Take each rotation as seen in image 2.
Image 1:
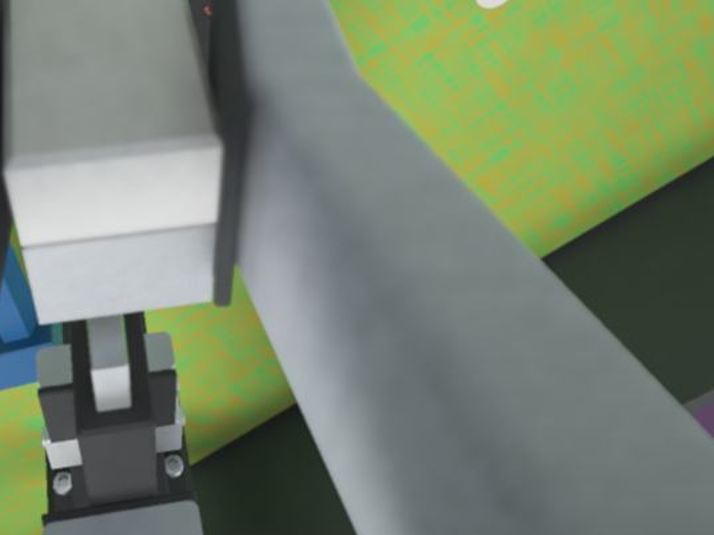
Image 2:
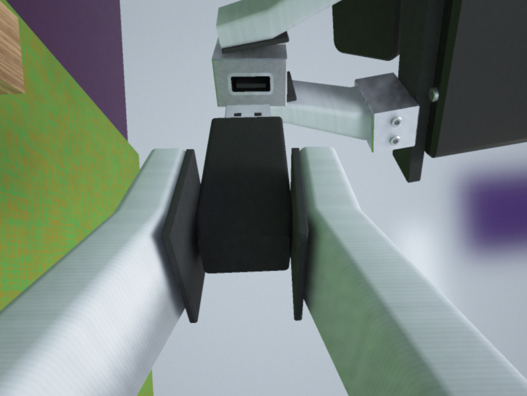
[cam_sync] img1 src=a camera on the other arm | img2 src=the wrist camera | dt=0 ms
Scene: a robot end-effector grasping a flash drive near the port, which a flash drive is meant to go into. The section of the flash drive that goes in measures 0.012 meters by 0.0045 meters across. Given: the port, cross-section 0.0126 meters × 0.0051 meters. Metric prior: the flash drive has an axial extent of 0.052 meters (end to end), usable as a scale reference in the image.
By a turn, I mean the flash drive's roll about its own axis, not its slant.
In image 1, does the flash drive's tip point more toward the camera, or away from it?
toward
